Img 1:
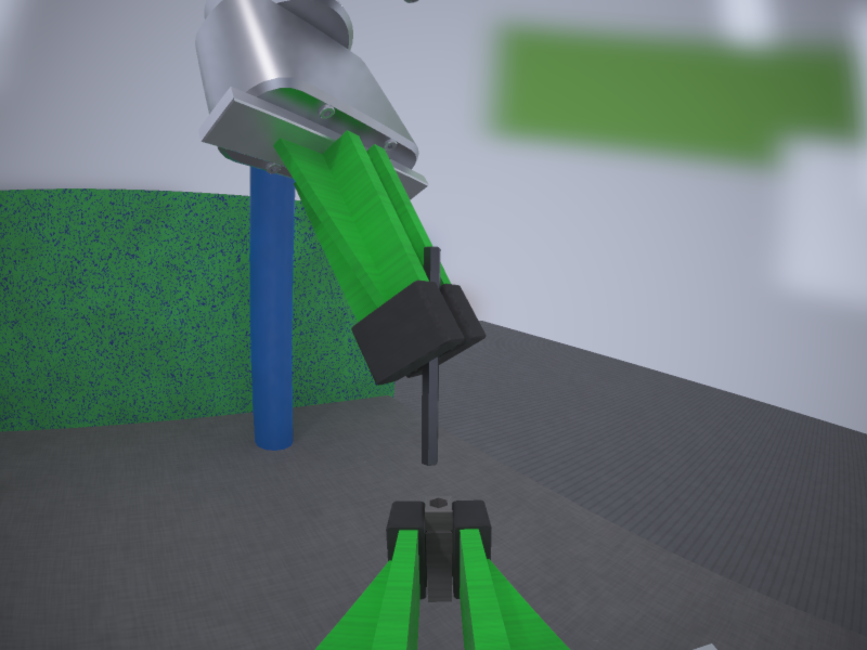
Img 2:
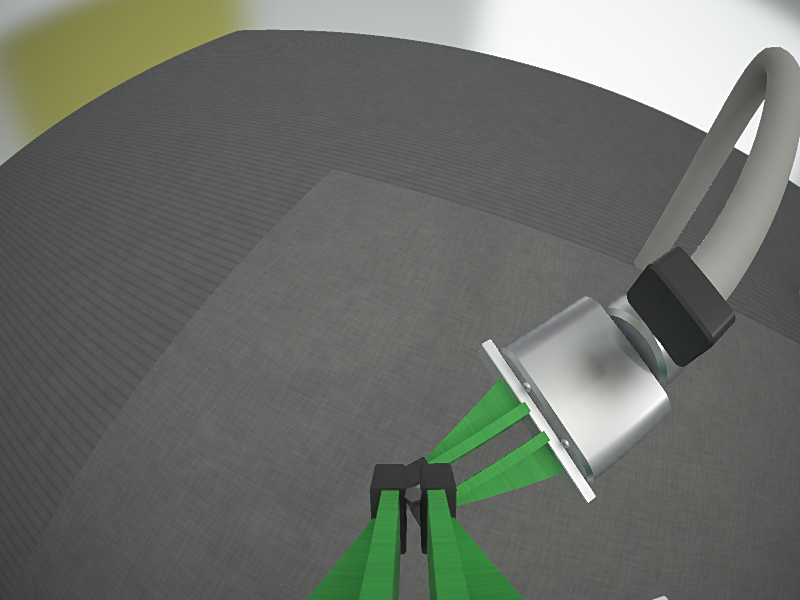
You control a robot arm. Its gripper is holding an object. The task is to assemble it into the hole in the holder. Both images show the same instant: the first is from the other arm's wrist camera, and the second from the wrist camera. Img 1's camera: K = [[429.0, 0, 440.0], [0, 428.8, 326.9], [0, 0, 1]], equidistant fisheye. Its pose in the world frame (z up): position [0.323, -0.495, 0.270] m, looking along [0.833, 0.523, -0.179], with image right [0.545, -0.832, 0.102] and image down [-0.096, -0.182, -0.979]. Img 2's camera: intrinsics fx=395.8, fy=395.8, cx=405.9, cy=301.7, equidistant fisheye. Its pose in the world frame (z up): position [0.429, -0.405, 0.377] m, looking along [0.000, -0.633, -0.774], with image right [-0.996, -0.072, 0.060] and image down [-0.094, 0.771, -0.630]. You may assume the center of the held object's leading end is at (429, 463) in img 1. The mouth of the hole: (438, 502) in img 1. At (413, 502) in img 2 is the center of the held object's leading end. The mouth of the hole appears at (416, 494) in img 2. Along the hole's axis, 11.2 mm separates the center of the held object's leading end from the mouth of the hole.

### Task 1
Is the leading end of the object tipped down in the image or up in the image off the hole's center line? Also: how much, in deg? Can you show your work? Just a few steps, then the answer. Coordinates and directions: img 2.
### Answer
Leading end at (413, 502)
50 mm back along its center line: (413, 496)
If it were straight, that would be at (431, 491)
The difference has a component of 5.0 px down in the image
At about 3.24 px/mm, that's 5.0 / 3.24 = 1.5 mm
Its rear end leans asin(1.5 / 50) = 2° that way, so its leading end points up in the image
=> up, 2°
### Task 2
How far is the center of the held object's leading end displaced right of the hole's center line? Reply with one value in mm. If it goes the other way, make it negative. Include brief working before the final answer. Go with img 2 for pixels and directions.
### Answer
Leading end at (413, 502), hole at (416, 494)
Gap along the axis ≈ 11.2 mm
Pushed straight in, it lands at (410, 504)
Its miss has a component of 5.8 px left
Scale that way ≈ 2.24 px/mm
Offset = 5.8 / 2.24 = 2.6 mm
=> -2.6
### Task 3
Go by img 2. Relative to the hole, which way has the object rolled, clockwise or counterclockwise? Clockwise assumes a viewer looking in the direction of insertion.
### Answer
clockwise
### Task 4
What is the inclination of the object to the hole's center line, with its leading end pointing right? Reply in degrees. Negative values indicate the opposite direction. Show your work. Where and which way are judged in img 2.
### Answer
Leading end at (413, 502)
50 mm back along its center line: (413, 496)
If it were straight, that would be at (431, 491)
The difference has a component of 18.3 px left
At about 3.36 px/mm, that's 18.3 / 3.36 = 5.4 mm
Its rear end leans asin(5.4 / 50) = 6° that way, so its leading end points right
=> 6
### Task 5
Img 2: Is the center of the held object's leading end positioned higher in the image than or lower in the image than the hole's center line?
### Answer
lower
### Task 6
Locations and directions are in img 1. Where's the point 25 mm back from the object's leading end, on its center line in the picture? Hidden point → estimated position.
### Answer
(430, 379)
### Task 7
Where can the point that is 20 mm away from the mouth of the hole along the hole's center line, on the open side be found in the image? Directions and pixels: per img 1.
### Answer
(437, 442)
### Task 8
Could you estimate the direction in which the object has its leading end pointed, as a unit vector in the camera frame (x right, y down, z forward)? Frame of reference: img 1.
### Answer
[-0.01, 1.00, 0.05]
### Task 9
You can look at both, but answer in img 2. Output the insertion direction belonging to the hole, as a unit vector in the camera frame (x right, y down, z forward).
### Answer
[-0.09, 0.54, 0.84]
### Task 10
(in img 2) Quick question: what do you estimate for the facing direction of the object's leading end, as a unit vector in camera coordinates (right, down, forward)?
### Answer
[0.02, 0.51, 0.86]
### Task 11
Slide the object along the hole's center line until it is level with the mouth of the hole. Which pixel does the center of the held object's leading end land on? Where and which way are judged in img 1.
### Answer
(430, 495)
